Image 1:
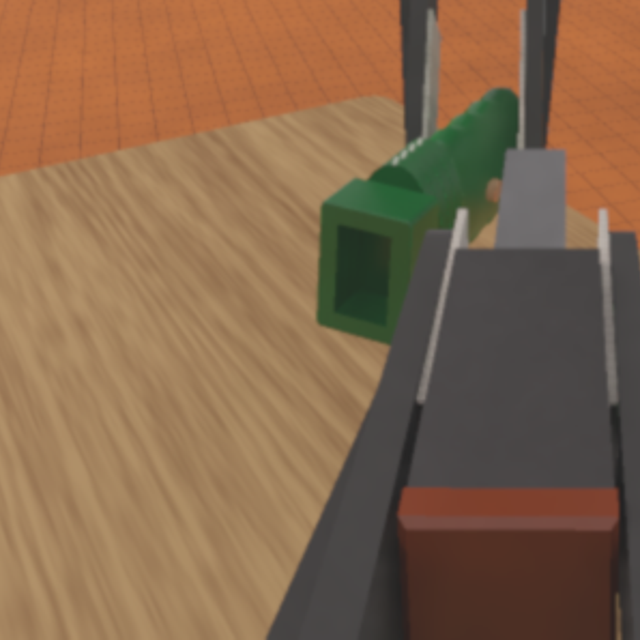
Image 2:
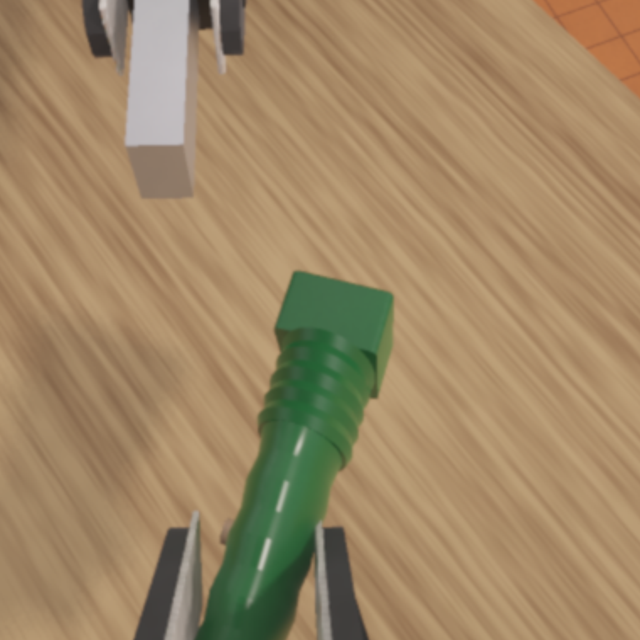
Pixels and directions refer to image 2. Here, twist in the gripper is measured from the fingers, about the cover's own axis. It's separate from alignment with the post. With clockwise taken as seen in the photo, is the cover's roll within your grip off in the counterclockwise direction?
Yes
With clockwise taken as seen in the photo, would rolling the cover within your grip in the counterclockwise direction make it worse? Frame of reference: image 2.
Yes
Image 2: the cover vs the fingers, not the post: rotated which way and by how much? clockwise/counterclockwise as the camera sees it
counterclockwise, 5.7°
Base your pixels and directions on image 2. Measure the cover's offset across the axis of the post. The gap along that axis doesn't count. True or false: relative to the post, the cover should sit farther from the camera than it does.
False
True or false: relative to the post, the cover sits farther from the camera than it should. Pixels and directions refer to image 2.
True
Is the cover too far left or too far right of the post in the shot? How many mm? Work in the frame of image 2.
Right, 28 mm
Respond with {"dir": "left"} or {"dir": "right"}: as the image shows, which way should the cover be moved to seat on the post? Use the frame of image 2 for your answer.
{"dir": "left"}
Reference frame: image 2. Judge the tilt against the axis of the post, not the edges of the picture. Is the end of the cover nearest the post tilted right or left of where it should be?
right
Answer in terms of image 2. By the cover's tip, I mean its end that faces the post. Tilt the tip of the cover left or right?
Left
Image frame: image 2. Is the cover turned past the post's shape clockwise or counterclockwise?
counterclockwise
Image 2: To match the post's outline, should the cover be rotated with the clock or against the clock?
with
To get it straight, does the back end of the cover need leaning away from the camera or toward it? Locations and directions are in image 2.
Toward the camera
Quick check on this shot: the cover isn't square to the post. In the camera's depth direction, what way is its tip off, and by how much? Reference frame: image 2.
Toward the camera, 2.3°
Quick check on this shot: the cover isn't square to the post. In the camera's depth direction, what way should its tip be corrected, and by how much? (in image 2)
Away from the camera, 2.3°
